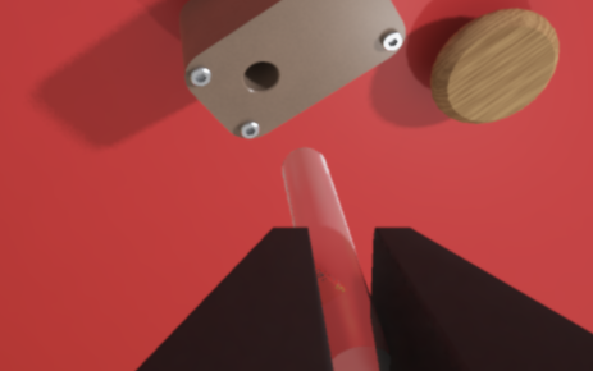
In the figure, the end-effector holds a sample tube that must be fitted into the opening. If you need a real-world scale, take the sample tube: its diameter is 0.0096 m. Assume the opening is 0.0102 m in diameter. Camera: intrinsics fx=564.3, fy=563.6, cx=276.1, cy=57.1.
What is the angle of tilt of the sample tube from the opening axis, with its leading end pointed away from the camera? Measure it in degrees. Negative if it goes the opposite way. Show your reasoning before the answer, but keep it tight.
If it were straight, the sample tube would be seen about 45° from end-on
It's seen about 36° from end-on
Its rear end leans 45 - 36 = 9° toward the camera, so its leading end points away from the camera
=> +9
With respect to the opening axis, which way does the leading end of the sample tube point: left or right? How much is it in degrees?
2° right
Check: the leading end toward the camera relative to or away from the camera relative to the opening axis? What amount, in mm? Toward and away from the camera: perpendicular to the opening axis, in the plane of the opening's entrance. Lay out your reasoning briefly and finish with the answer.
Leading end at (303, 164), opening at (261, 77)
Gap along the axis ≈ 43.4 mm
Pushed straight in, it lands at (267, 58)
Its miss has a component of 15.6 px toward the camera
Scale that way ≈ 2.9 px/mm
Offset = 15.6 / 2.9 = 5.4 mm
=> 5.4 mm toward
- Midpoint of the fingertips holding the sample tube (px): (339, 271)
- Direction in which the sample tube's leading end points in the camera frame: [-0.12, -0.41, 0.90]
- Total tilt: 9°
